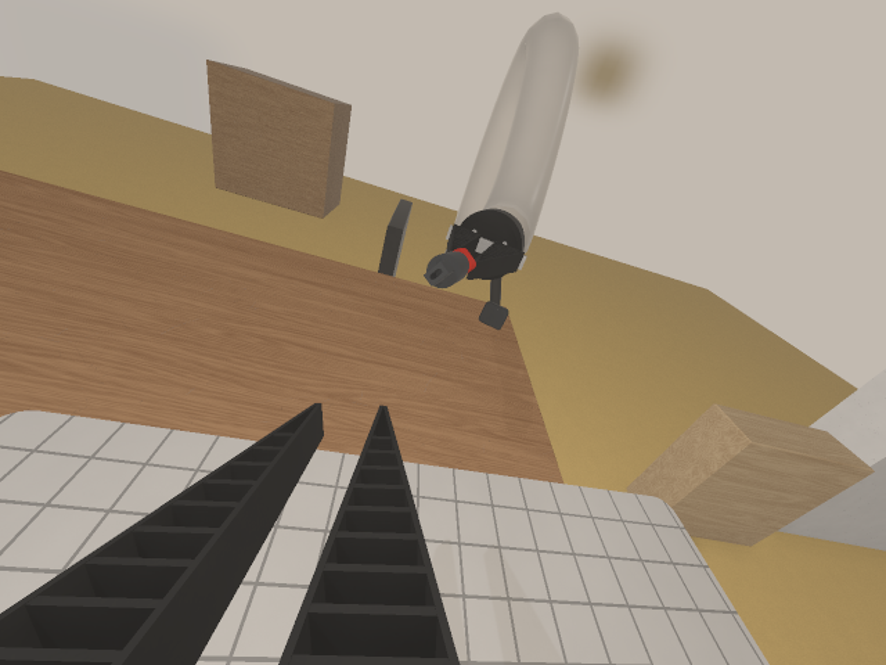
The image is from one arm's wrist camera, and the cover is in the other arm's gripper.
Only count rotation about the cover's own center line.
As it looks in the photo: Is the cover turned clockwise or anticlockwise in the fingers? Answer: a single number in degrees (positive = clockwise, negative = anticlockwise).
31
